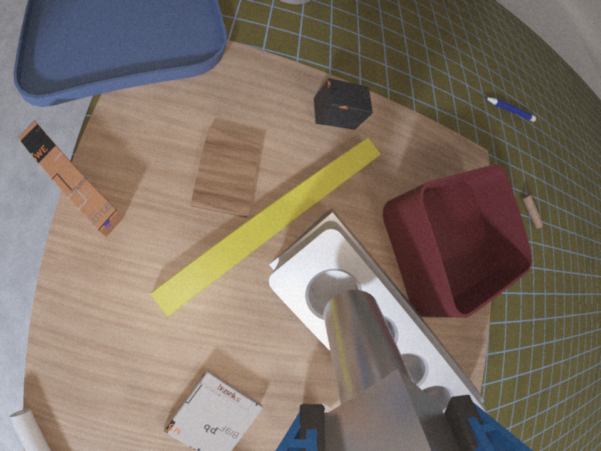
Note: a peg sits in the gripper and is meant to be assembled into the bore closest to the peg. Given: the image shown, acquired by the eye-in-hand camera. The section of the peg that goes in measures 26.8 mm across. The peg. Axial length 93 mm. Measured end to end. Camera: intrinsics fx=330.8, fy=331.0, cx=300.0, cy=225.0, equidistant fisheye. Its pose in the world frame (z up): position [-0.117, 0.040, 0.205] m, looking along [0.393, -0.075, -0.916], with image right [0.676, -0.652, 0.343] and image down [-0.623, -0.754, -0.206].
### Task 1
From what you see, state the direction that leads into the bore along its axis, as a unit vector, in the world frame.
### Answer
[0.55, 0.00, -0.84]
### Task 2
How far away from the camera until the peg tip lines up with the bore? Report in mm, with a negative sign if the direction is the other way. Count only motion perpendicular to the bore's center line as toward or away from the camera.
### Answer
1.6
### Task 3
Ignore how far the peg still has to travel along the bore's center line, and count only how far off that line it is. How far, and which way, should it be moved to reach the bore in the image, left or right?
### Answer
8.1 mm left
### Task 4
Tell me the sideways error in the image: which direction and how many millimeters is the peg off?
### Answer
Right, 8.1 mm
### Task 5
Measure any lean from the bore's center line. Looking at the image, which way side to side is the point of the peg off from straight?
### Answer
Left
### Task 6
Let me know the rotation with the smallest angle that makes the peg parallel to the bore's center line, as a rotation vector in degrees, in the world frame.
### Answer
[-11, 1, -7]
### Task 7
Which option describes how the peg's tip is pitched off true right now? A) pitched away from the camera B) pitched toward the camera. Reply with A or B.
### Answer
B
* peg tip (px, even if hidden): (350, 312)
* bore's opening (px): (333, 296)
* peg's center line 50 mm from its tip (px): (375, 389)
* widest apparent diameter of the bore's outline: 51 px
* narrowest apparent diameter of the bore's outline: 47 px
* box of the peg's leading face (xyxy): [325, 290, 375, 331]
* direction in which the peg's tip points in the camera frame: [-0.06, -0.34, 0.94]
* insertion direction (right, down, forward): [0.08, -0.17, 0.98]
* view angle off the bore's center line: 22°
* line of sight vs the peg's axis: 37°
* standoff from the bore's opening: 26.4 mm
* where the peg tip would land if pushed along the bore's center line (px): (348, 292)
